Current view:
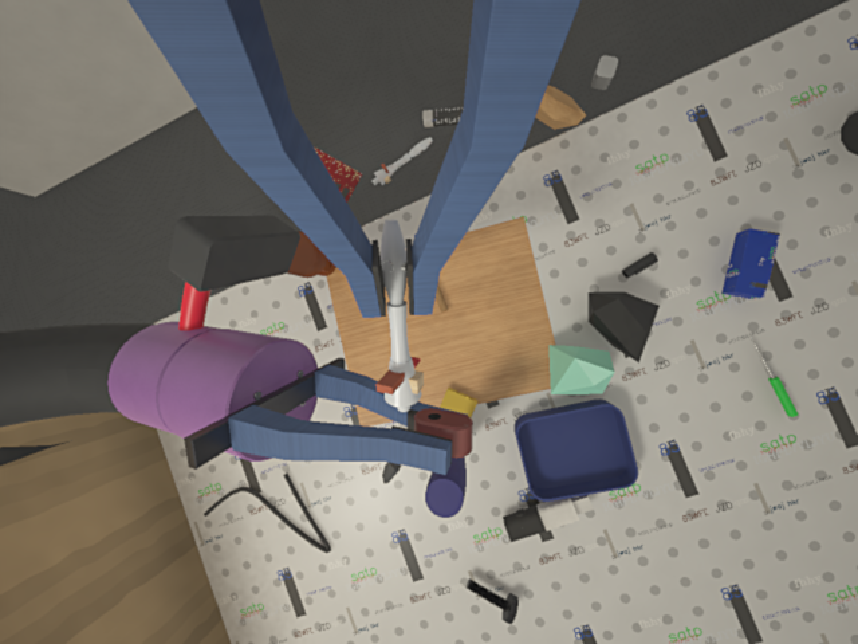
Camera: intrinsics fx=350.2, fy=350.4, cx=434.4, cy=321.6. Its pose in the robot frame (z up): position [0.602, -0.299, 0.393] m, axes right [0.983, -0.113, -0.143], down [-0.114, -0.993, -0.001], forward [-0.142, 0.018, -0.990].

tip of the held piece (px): (403, 407)
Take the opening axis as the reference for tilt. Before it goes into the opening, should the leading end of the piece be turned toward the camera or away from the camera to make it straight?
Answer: toward
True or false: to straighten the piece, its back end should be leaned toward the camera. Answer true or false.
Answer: false
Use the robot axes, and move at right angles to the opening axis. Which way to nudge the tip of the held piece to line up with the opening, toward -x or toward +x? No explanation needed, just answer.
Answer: +x
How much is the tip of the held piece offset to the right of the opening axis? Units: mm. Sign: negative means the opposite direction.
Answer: -15
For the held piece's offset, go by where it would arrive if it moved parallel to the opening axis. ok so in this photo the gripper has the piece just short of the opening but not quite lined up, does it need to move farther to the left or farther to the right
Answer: farther to the right
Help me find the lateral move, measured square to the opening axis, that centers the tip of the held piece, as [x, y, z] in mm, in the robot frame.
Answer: [14.0, -0.1, -7.3]
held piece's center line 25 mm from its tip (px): (401, 364)
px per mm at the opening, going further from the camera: 1.0
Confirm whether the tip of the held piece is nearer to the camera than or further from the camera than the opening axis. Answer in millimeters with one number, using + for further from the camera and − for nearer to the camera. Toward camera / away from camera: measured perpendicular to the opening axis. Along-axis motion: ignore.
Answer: -5
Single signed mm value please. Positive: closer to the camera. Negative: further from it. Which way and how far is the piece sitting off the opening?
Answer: 5
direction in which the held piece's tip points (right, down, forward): [0.02, 0.90, 0.43]
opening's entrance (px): (434, 416)
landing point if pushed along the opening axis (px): (404, 422)
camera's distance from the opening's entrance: 18.5 cm
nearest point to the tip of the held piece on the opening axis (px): (434, 402)
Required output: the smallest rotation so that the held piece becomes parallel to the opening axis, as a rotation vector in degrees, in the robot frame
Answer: [-12, 1, 2]
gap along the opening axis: 8 mm
